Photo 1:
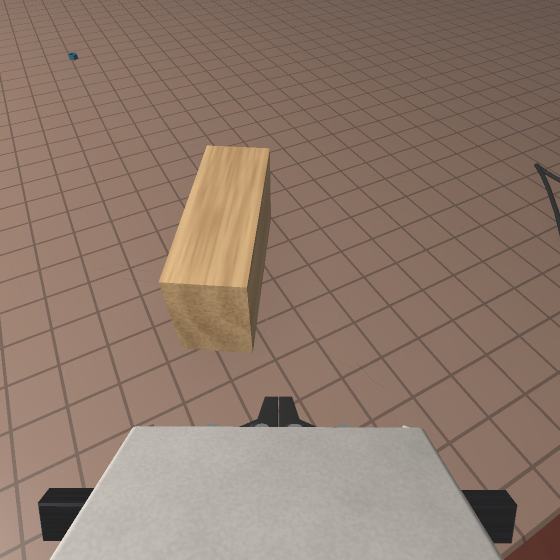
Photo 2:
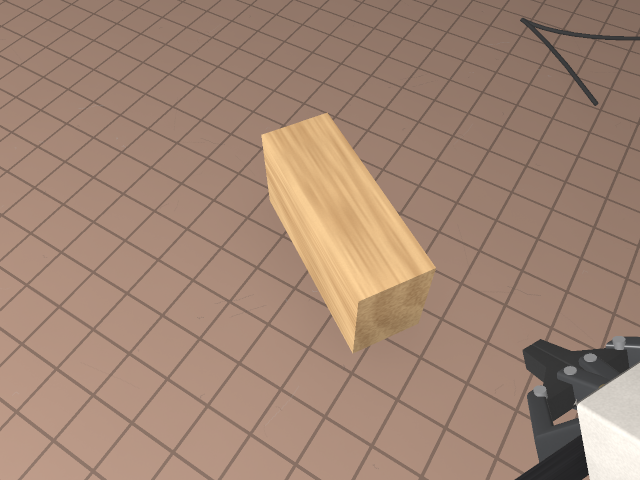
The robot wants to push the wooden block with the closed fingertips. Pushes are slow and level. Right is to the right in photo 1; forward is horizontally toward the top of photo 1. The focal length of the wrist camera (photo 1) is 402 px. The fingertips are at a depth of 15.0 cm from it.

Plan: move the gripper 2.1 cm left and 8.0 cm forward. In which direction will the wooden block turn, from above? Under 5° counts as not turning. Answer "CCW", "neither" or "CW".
neither

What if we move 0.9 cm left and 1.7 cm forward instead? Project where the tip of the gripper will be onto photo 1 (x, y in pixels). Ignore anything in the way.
(255, 367)

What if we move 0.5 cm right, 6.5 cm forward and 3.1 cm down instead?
(287, 314)

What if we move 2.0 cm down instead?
(278, 428)

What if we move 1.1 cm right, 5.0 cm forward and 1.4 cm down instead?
(302, 320)

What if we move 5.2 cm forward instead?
(278, 297)

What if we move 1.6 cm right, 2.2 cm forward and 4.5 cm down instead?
(310, 401)

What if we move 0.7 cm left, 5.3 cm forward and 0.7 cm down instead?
(264, 306)
